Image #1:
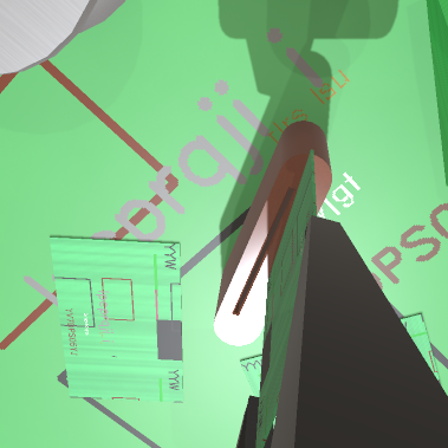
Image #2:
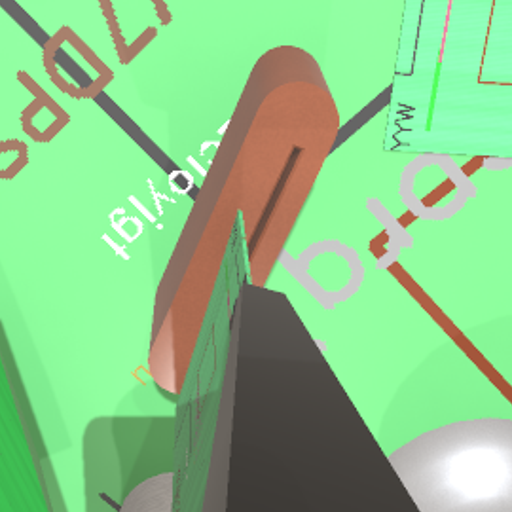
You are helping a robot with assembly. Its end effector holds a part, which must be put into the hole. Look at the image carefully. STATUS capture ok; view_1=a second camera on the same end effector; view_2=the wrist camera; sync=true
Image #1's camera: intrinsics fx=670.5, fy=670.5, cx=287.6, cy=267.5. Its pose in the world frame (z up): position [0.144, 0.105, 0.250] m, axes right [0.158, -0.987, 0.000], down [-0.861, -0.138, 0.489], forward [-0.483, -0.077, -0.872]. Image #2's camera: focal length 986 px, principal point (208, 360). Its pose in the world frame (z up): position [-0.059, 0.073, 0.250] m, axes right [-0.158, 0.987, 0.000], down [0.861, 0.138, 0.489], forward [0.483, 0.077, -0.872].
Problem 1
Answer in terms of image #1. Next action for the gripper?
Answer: Swing the part's rear end 2.5 degrees to the near side, pivoting on its leading end. Turn it 6.5 degrees clockwise, as seen from its rear end. Move the part 9.0 mm left and 15.1 mm to the far side. Then slide it straight in.
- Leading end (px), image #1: (289, 219)
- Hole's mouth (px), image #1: (262, 254)
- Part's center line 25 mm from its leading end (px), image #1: (288, 256)
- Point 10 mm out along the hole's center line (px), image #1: (261, 268)
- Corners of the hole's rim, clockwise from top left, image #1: (288, 190), (293, 192), (238, 312), (234, 311)
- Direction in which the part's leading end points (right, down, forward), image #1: [0.01, -0.53, 0.85]
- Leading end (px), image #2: (207, 313)
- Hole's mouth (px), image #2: (248, 254)
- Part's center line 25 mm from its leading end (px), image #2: (208, 360)
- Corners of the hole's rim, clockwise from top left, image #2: (293, 151), (300, 153), (207, 348), (201, 346)
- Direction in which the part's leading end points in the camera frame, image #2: [-0.01, -0.45, 0.89]
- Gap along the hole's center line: 1.4 mm
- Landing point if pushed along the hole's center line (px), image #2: (207, 311)
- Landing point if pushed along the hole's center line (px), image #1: (289, 217)
